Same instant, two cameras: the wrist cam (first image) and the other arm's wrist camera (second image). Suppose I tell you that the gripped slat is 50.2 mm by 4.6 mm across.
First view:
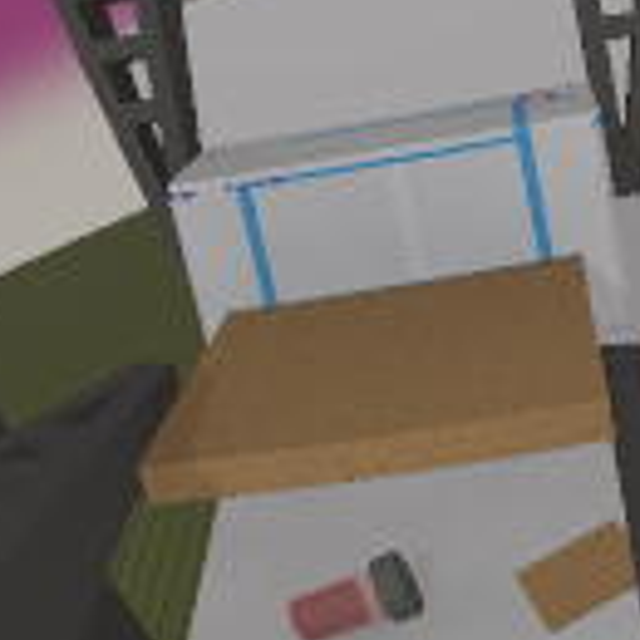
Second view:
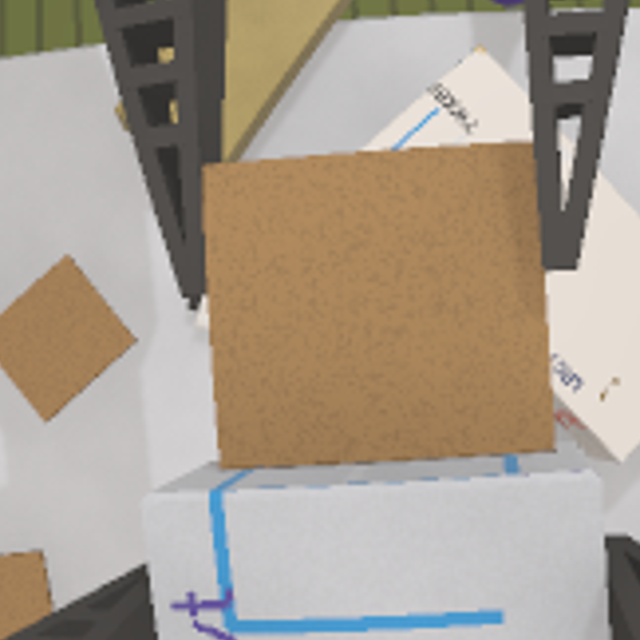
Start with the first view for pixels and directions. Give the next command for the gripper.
It's lined up and straight, so slide it straight in.
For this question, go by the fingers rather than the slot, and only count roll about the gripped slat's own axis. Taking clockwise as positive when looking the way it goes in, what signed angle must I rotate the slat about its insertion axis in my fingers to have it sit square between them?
7°
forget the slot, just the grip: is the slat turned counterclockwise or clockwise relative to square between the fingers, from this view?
counterclockwise
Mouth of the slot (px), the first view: x=403, y=301
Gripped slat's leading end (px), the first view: x=403, y=303
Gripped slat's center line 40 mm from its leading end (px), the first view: x=375, y=436
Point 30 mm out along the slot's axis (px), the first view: x=383, y=393
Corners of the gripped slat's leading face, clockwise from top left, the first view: x=226, y=314, x=580, y=256, x=586, y=287, x=234, y=344
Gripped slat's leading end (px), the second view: x=386, y=459
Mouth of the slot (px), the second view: x=386, y=460
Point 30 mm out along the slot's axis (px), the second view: x=372, y=257
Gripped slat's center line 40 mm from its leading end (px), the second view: x=369, y=189
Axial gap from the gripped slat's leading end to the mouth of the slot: 0 mm
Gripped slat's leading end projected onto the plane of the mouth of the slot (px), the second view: x=386, y=460
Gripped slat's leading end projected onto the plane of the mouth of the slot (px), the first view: x=403, y=302
